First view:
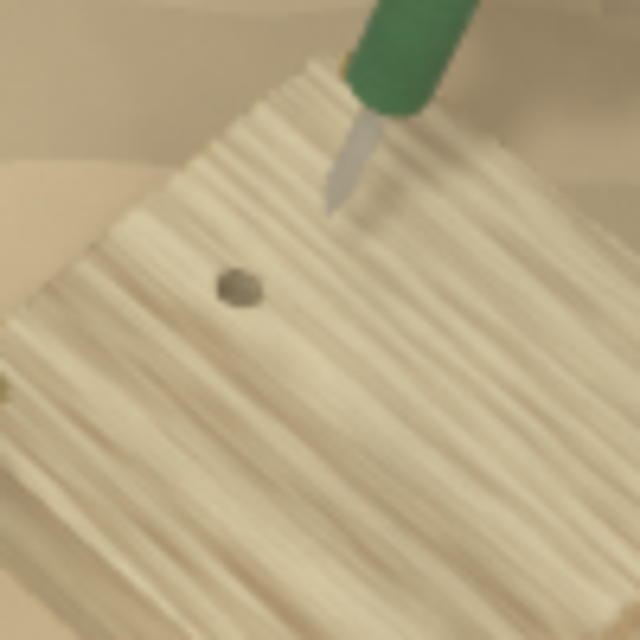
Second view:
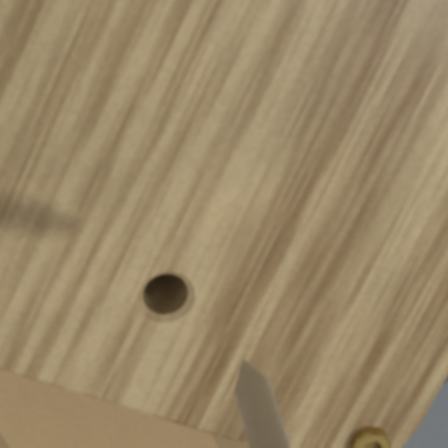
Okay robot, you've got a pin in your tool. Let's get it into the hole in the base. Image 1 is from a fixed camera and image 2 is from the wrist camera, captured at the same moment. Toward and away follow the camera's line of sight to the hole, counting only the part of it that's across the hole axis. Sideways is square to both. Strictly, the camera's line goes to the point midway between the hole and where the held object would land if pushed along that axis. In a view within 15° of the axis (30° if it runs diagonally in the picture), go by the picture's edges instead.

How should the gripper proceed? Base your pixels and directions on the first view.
Swing the pin's back end 2.5° toward the camera, pivoting on its tip. Shift the pin 6.1 mm left and 4.2 mm away from the camera. Then push it straight in.
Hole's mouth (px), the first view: (240, 285)
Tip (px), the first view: (327, 214)
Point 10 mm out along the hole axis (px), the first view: (258, 239)
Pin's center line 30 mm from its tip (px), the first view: (402, 55)
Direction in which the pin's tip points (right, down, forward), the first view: [-0.12, 0.50, 0.86]
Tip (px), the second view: (244, 362)
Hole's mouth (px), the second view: (166, 297)
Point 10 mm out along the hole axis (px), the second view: (178, 340)
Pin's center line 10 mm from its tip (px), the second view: (260, 415)
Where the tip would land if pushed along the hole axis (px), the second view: (203, 248)
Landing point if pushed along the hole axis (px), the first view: (278, 332)

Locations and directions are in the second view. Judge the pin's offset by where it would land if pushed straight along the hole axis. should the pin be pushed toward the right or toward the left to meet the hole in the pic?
toward the left
